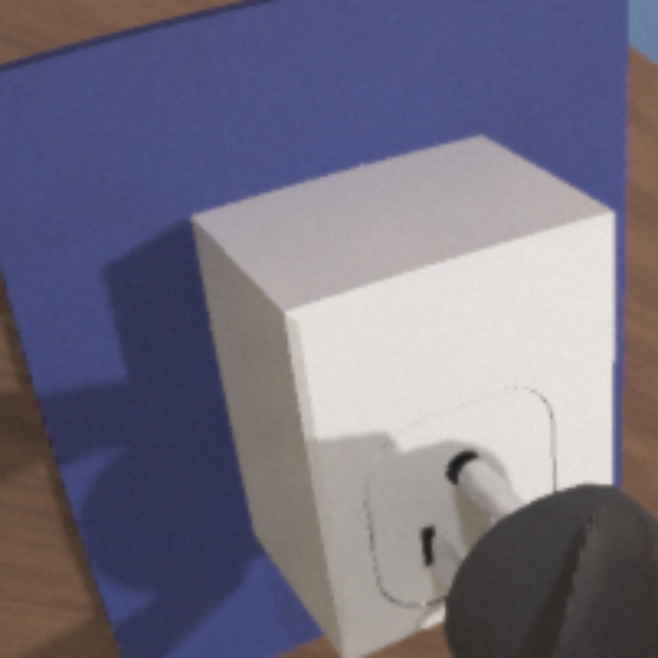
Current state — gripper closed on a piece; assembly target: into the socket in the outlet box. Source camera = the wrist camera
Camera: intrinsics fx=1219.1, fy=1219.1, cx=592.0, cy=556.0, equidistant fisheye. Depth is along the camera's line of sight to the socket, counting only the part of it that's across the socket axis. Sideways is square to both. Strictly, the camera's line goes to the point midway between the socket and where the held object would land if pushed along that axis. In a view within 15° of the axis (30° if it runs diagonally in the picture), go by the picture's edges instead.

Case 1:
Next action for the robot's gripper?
It's lined up and straight, so guide it straight in.

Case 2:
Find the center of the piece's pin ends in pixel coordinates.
(474, 507)

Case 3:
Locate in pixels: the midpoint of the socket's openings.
(466, 501)

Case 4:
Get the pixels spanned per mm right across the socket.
7.2

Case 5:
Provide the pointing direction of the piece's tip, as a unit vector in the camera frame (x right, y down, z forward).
[-0.56, -0.54, 0.63]

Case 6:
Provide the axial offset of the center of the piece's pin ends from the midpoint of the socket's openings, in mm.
1.9 mm

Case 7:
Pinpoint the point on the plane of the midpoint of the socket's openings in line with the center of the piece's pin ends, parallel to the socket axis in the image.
(467, 500)
